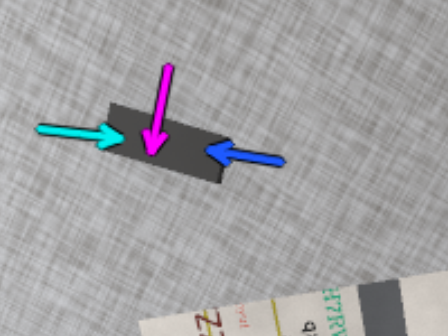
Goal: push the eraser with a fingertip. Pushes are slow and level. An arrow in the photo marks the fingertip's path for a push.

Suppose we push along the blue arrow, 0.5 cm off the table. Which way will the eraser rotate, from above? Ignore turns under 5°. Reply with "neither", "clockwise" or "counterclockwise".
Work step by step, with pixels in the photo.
The push goes from (280, 162) to (210, 150).
In the photo, it goes mostly left.
The center of mass is at (167, 143).
The push's line passes through the center of mass.
Pushing left, through the center of mass, slides it with almost no turn.
Answer: neither
